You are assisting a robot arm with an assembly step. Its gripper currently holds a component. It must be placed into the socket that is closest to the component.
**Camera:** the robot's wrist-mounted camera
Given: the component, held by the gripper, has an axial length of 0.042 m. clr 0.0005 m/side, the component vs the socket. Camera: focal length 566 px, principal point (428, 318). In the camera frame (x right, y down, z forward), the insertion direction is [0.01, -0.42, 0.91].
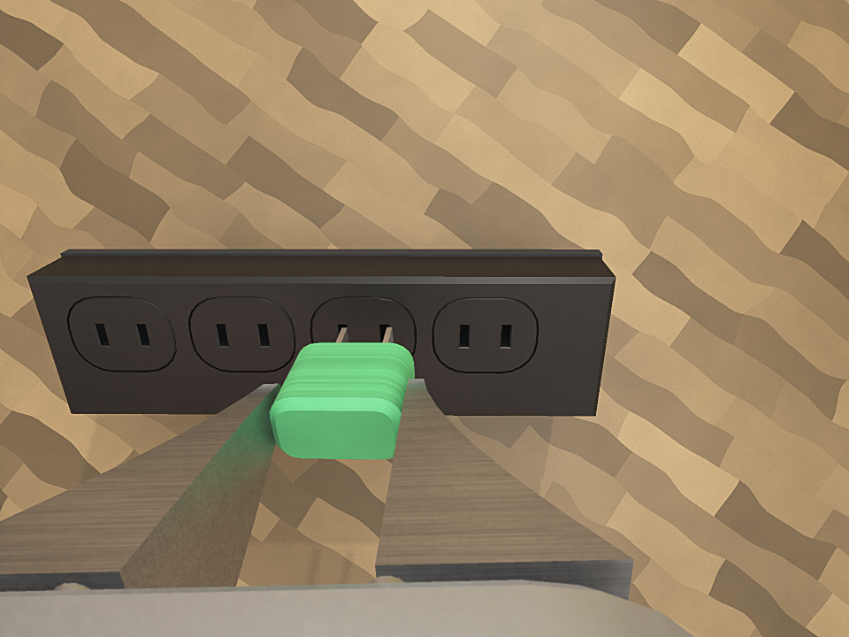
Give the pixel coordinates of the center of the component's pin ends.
(368, 336)
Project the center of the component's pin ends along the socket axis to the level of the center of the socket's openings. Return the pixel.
(372, 319)
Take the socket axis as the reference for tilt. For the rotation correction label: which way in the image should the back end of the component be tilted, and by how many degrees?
Right, 2.5°
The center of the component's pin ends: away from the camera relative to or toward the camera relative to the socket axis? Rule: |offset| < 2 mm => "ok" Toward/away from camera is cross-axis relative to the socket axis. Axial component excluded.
toward
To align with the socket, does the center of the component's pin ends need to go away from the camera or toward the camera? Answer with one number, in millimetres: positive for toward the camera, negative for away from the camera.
-6
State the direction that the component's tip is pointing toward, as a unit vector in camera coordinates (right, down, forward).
[0.08, -0.48, 0.87]
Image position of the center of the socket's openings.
(363, 336)
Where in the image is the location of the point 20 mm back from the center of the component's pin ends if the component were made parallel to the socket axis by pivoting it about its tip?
(359, 372)
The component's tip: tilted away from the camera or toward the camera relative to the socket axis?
toward
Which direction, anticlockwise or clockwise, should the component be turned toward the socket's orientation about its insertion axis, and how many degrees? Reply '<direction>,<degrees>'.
clockwise,2.5
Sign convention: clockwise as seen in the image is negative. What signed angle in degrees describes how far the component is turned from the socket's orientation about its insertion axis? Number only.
2.5
